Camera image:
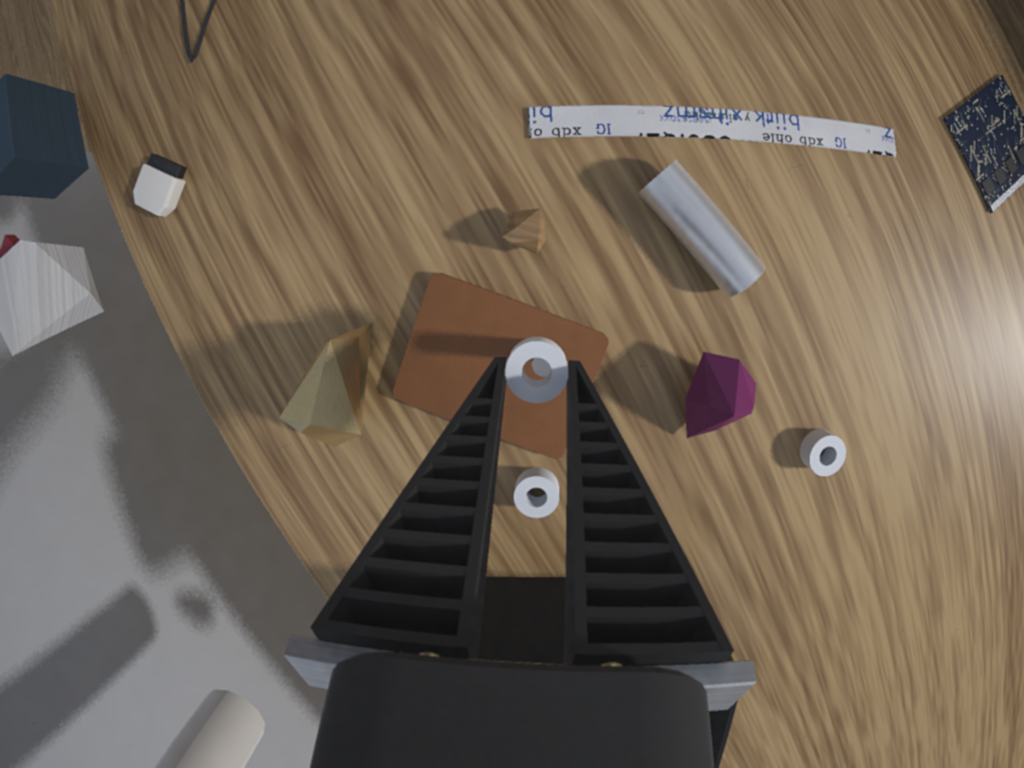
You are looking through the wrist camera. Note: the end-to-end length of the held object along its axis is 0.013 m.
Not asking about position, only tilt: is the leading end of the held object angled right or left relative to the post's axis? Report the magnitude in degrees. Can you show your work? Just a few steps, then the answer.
Leading end at [537, 366]
10 mm back along its center line: [536, 370]
If it were straight, that would be at [536, 370]
The difference has a component of 0.5 px right
At about 2.9 px/mm, that's 0.5 / 2.9 = 0.2 mm
Its back end leans asin(0.2 / 10) = 1° that way, so its leading end points left
Answer: left, 1°
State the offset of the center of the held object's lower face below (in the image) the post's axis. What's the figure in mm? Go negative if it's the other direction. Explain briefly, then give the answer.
Leading end at [537, 366], post at [544, 364]
Gap along the axis ≈ 13.1 mm
Pushed straight on, it lands at [537, 360]
Its miss has a component of 4.0 px toward the top of the picture
Scale that way ≈ 2.56 px/mm
Offset = 4.0 / 2.56 = 1.6 mm
Answer: -1.6
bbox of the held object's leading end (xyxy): [507, 336, 566, 394]
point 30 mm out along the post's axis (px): [543, 379]
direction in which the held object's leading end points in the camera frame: [0.05, -0.20, 0.98]
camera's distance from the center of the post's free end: 21.5 cm
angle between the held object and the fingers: 28°
